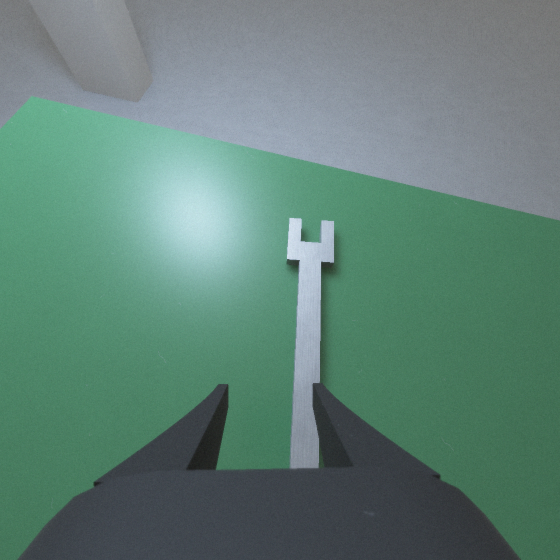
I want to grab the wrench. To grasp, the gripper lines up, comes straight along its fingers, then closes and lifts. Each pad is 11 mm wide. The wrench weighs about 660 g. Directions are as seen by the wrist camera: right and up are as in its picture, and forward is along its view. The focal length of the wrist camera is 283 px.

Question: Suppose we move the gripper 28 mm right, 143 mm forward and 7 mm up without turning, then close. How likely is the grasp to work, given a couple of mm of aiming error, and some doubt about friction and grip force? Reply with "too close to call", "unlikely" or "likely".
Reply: likely

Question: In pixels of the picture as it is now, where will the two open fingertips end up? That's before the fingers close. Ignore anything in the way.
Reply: (285, 325) and (324, 325)
